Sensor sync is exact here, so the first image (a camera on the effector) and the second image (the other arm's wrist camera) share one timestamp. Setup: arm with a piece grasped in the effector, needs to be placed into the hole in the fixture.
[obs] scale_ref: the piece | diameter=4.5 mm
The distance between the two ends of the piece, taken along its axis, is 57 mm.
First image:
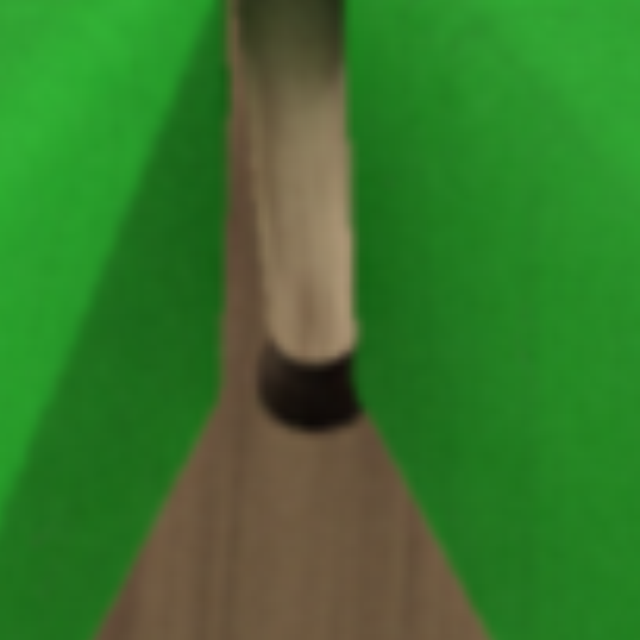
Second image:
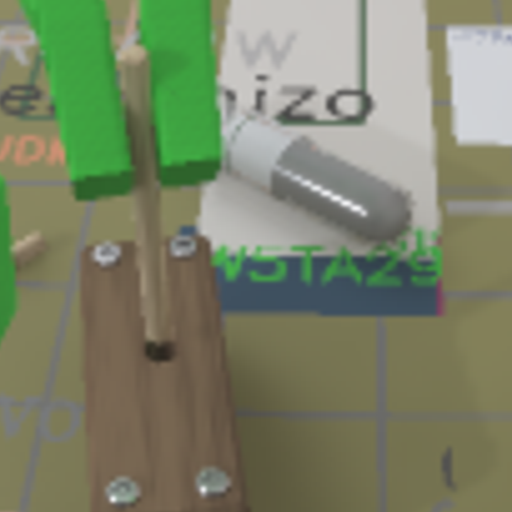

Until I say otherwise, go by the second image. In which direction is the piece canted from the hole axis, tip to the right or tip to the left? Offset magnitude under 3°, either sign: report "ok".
ok
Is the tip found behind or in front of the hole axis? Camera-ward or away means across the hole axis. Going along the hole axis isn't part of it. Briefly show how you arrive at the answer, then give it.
The second image: tip at [159, 335], hole at [161, 348]
The first image: tip at [315, 318], hole at [315, 371]
Let g be the gap along the axis, d the offset away from the second image's camera, and s the offset to the right in the second image
s ≈ 0.0 mm
In the second image it looks 2.3 mm out along the axis: 0.67 g + 0.74 d = 2.3
In the first image it looks 2.4 mm out along the axis: 0.41 g - 0.91 d + 0.04 s = 2.4
Solving: g = 4.2 mm, d = -0.7 mm
Answer: In front
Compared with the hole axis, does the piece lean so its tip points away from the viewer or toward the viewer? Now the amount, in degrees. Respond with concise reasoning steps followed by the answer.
If it were straight, the piece would be seen about 42° from end-on
It's seen about 46° from end-on
Its upper end leans 46 - 42 = 4° away from the viewer, so its tip points toward the viewer
Answer: 4° toward
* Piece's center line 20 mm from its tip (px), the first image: [302, 145]
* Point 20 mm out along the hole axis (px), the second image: [150, 268]
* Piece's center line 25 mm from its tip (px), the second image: [148, 223]
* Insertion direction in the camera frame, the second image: [-0.01, 0.80, 0.60]
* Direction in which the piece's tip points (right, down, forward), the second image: [-0.01, 0.84, 0.55]
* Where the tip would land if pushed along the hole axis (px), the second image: [161, 351]
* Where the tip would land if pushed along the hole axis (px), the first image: [316, 357]
